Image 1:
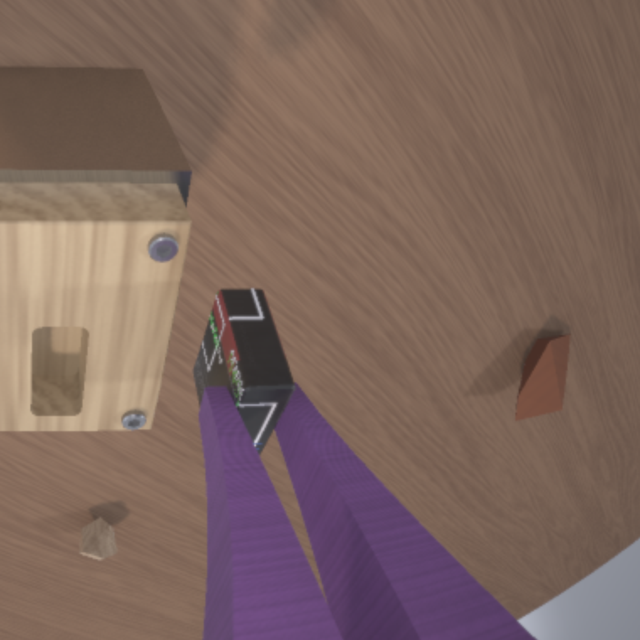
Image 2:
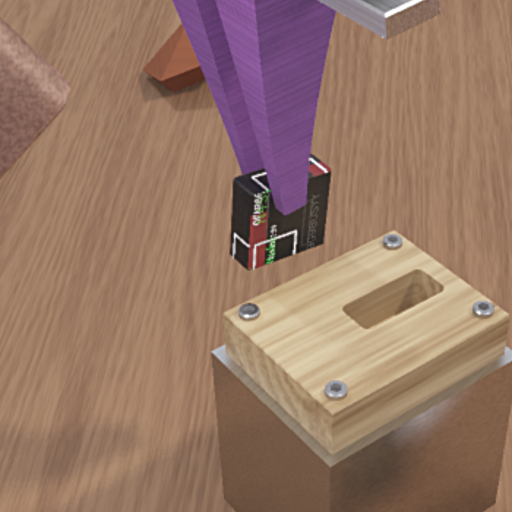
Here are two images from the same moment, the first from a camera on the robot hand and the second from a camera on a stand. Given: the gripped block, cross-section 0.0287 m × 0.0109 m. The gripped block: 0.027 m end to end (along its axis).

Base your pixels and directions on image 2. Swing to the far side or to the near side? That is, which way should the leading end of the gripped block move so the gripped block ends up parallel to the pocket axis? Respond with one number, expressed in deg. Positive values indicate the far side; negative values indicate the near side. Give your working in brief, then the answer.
Leading end at [277, 249]
10 mm back along its center line: [279, 221]
If it were straight, that would be at [276, 222]
The difference has a component of 0.9 px to the far side
At about 2.01 px/mm, that's 0.9 / 2.01 = 0.4 mm
Its back end leans asin(0.4 / 10) = 2° that way, so its leading end points to the near side
Final answer: 2
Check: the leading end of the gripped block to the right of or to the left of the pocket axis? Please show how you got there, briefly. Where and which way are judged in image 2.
Leading end at [277, 249], pocket at [393, 298]
Gap along the axis ≈ 1.5 mm
Pushed straight in, it lands at [277, 253]
Its miss has a component of 116.8 px left
Scale that way ≈ 3.36 px/mm
Offset = 116.8 / 3.36 = 34.8 mm
Final answer: left
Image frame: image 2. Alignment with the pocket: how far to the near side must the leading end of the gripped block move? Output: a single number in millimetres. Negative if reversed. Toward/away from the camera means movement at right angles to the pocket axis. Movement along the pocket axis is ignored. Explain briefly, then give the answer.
Image 2: leading end at [277, 249], pocket at [393, 298]
Image 1: leading end at [226, 332], pocket at [58, 374]
Let g be the gap along the axis, d the offset away from image 2's camera, and s the offset to the right in image 2
s ≈ -34.7 mm
In image 2 it looks 12.9 mm out along the axis: 0.76 g + 0.64 d + 0.04 s = 12.9
In image 1 it looks 38.8 mm across the axis (right is positive): 0.73 d - 0.68 s = 38.8
Solving: g = 1.3 mm, d = 20.8 mm
Final answer: 20.8
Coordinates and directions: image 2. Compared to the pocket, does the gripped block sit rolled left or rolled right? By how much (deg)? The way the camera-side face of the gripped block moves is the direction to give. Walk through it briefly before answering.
Across its leading end, its midline runs from [239, 262] to [313, 236]
Matched to the pocket, that would run from [239, 263] to [313, 235]
So it's rolled about 1° left
Final answer: left, 1 degree
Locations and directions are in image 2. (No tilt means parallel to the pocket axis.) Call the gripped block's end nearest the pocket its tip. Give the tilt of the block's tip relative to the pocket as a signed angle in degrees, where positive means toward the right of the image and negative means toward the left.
-5°
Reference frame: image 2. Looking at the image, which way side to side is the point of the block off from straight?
Left
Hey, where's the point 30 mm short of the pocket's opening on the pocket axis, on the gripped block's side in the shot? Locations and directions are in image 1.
[63, 479]
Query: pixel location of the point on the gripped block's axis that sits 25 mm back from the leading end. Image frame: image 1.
[249, 422]
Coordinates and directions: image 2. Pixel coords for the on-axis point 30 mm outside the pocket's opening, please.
[398, 214]
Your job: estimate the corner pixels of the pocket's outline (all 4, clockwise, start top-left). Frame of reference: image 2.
[338, 308], [418, 267], [447, 288], [366, 331]
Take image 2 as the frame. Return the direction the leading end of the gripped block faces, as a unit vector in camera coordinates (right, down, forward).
[-0.08, 0.77, 0.64]
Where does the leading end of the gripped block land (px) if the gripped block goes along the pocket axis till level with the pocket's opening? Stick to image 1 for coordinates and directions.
[224, 328]
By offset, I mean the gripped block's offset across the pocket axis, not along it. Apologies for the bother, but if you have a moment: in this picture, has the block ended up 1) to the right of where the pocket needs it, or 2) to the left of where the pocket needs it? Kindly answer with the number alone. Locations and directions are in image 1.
1
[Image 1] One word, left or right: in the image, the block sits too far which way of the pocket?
right
